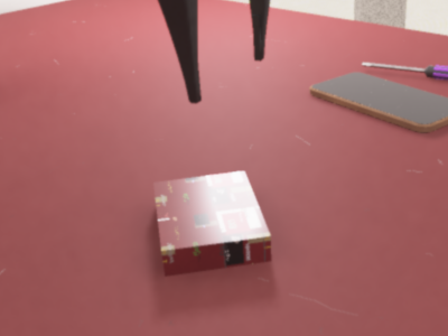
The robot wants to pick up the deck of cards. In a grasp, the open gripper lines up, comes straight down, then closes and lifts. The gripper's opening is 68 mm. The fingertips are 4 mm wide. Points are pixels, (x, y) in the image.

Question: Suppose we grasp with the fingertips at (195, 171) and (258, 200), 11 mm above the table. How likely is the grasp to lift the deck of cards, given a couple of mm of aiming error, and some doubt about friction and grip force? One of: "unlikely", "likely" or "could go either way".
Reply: unlikely
